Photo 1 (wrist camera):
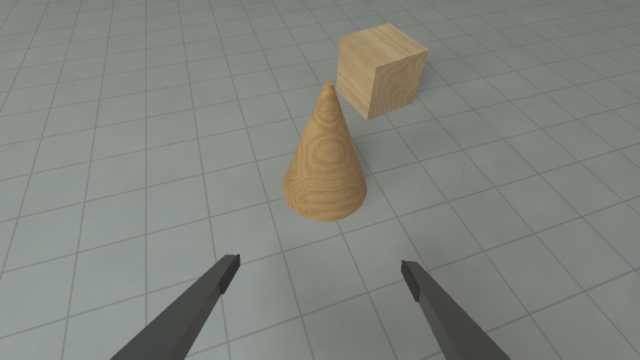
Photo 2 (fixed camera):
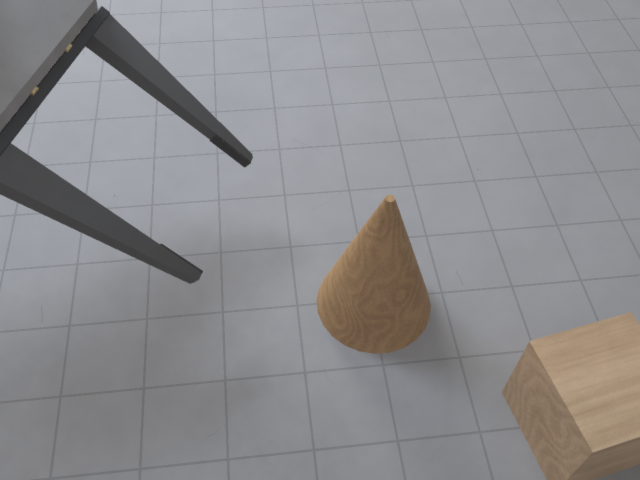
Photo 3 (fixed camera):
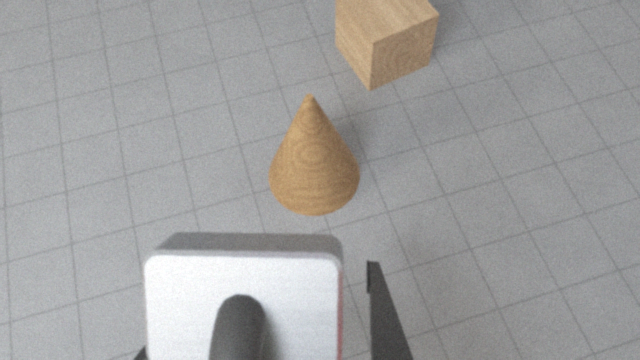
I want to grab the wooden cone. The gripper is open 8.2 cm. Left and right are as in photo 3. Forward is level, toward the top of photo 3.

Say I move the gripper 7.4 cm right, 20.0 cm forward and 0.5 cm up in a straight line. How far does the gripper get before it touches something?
About 9.1 cm
